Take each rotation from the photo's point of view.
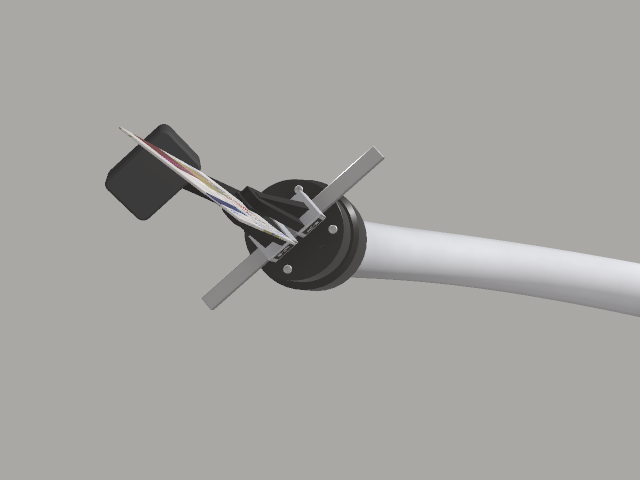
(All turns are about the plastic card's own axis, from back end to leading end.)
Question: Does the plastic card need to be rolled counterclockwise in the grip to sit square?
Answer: No
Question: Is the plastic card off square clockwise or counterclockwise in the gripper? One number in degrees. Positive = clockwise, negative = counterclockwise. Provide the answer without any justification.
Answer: -12
